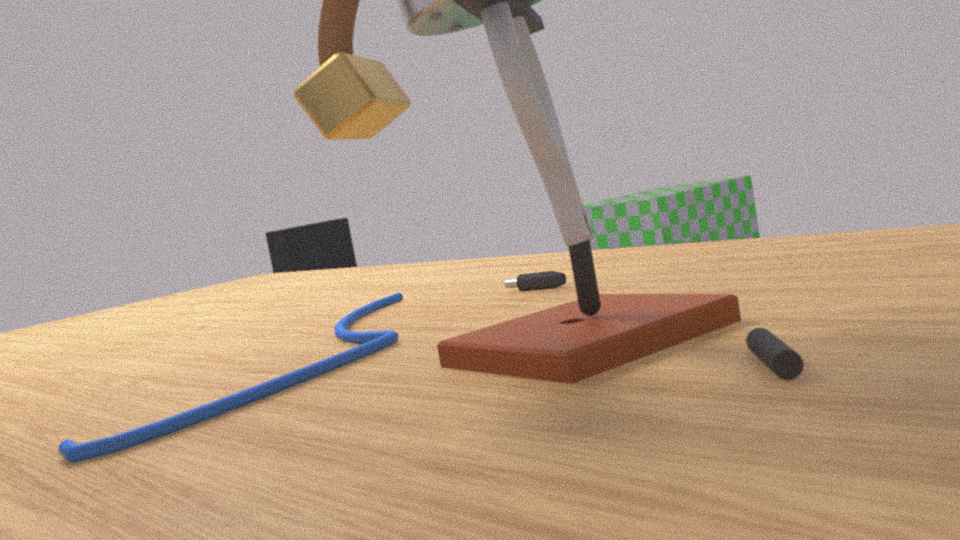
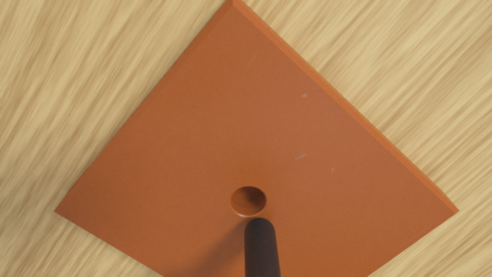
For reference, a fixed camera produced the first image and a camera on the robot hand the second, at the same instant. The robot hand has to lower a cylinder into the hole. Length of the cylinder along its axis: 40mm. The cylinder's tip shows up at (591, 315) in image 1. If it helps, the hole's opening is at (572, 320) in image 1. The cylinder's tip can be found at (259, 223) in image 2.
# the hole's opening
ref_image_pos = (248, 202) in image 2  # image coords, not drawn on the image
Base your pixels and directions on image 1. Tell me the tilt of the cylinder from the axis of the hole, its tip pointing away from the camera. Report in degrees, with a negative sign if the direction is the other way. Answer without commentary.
0
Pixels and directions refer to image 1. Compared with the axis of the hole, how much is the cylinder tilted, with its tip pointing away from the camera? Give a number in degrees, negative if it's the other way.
0
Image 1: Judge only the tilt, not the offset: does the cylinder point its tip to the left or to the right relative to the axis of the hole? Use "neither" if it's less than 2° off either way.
neither
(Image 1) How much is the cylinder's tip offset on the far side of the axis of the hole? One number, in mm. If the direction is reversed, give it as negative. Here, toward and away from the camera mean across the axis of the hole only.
+2
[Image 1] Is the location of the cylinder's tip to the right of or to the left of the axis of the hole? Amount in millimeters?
8 mm right
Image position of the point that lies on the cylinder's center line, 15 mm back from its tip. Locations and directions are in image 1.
(585, 278)
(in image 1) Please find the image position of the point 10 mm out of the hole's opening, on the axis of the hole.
(568, 296)
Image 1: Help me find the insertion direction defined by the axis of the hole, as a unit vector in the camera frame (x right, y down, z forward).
[0.17, 0.98, 0.10]
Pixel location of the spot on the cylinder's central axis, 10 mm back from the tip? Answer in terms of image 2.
(260, 247)
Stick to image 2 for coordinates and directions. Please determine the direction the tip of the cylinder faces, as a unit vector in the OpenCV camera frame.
[-0.01, -0.44, 0.90]
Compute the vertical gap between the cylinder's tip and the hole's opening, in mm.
1
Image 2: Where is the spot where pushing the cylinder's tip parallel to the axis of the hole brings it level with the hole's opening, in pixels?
(258, 222)
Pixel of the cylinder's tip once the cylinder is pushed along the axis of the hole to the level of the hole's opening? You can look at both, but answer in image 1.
(591, 316)
